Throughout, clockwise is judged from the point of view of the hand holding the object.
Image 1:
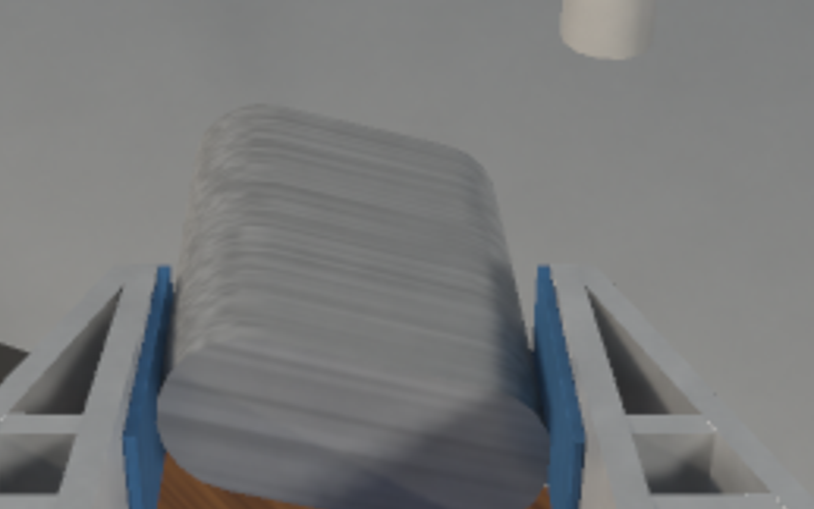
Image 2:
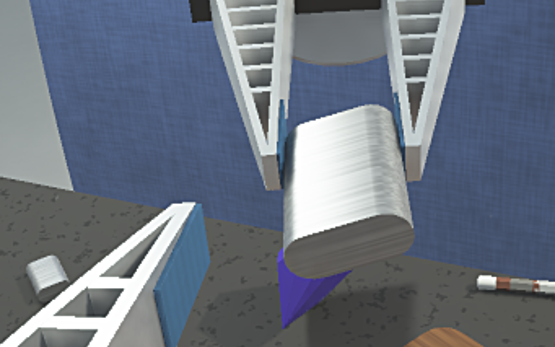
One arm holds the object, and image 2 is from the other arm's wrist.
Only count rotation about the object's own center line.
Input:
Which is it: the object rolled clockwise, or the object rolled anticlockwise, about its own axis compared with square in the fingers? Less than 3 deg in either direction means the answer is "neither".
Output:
Clockwise

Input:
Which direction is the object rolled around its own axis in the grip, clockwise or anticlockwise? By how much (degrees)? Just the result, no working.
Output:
15 deg clockwise

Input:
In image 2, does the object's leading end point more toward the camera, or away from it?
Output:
Toward
